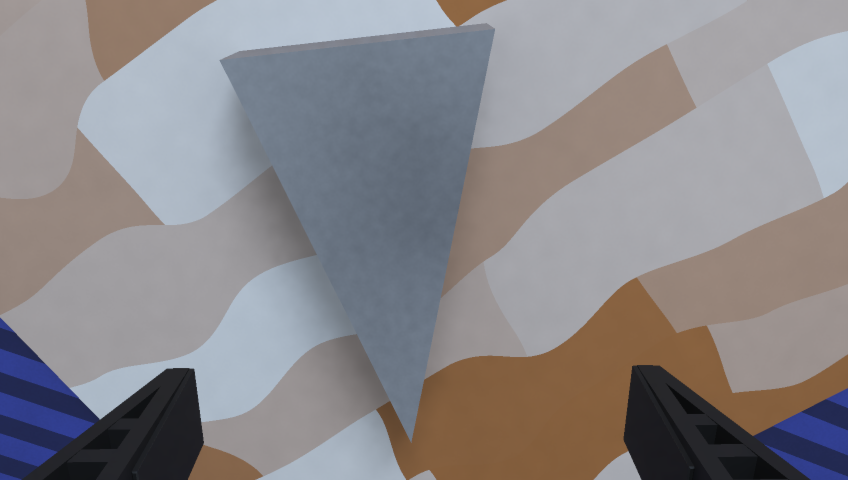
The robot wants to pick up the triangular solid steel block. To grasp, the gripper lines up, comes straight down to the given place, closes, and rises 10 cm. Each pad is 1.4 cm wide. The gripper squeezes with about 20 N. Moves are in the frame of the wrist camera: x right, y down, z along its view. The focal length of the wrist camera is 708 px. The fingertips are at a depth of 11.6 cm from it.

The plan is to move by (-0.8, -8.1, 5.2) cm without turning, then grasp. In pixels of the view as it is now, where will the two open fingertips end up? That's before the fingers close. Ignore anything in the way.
(237, 13) and (532, 13)

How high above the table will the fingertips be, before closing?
0.7 cm

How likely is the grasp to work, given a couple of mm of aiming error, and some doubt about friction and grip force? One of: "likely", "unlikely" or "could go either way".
unlikely
